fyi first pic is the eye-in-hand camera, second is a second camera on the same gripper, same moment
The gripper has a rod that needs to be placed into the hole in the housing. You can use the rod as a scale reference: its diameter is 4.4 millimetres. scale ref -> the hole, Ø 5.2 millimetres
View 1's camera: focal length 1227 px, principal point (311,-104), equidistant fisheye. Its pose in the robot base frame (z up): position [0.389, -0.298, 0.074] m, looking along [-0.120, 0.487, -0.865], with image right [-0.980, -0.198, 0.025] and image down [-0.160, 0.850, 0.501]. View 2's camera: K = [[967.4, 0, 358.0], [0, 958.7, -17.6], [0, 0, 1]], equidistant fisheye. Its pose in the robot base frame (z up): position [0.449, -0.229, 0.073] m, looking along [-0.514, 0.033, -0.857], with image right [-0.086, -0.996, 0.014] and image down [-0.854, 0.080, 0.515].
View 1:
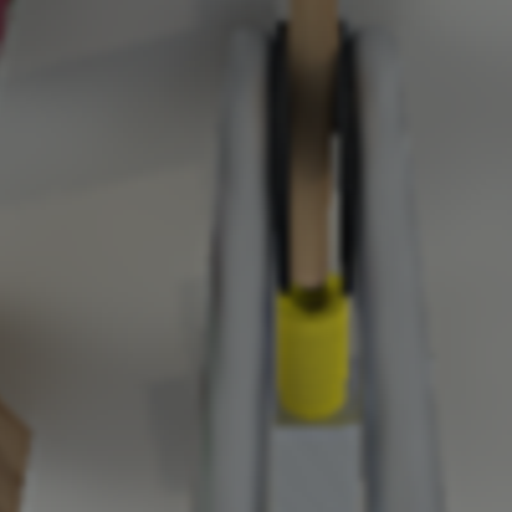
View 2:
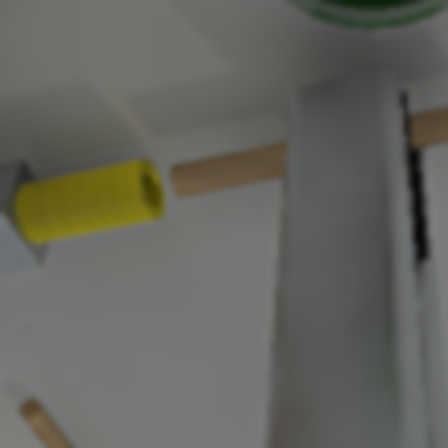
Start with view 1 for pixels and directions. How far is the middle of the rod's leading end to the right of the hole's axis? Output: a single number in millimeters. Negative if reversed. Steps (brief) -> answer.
Tip at (308,271), hole at (310,294)
Gap along the axis ≈ 3.5 mm
Pushed straight in, it lands at (309,292)
Its miss has a component of 1.0 px to the left
Scale that way ≈ 9.0 px/mm
Offset = 1.0 / 9.0 = 0.1 mm
So: -0.1

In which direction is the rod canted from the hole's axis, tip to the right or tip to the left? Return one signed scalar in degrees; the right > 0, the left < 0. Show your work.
Tip at (308,271)
30 mm back along its center line: (313,55)
If it were straight, that would be at (304,55)
The difference has a component of 8.7 px to the right
At about 10.62 px/mm, that's 8.7 / 10.62 = 0.8 mm
Its rear end leans asin(0.8 / 30) = 2° that way, so its tip points to the left
So: -2

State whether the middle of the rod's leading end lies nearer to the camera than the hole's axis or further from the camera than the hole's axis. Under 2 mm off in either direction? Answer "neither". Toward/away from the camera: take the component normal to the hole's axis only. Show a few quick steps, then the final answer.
View 1: tip at (308,271), hole at (310,294)
View 2: tip at (176,181), hole at (151,188)
Let g be the gap along the axis, d the offset away from view 1's camera, and s the offset to the right in view 1
s ≈ -0.1 mm
In view 1 it looks 2.6 mm out along the axis: 0.66 g + 0.75 d = 2.6
In view 2 it looks 3.3 mm out along the axis: 0.92 g + 0.3 d + 0.24 s = 3.3
Solving: g = 3.5 mm, d = 0.4 mm
So: neither
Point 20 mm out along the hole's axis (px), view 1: (307,163)
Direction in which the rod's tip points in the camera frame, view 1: [-0.02, 0.87, 0.50]
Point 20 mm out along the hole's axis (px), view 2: (297,156)
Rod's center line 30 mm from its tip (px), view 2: (404,133)
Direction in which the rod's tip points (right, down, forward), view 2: [-0.96, 0.24, 0.13]
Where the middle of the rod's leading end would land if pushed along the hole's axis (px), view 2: (151,186)

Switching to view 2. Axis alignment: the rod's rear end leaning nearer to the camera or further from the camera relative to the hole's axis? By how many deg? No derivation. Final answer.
Further, 1°
